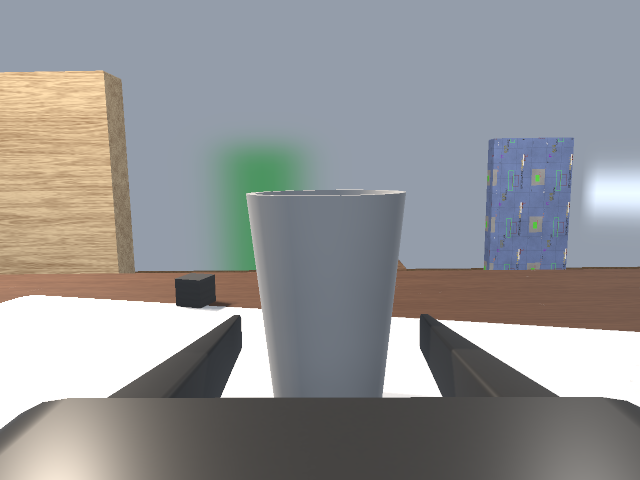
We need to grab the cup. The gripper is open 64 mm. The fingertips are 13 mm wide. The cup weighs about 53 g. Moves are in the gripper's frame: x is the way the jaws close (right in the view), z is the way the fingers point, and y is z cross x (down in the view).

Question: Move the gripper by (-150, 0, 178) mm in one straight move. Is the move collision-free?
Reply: No.
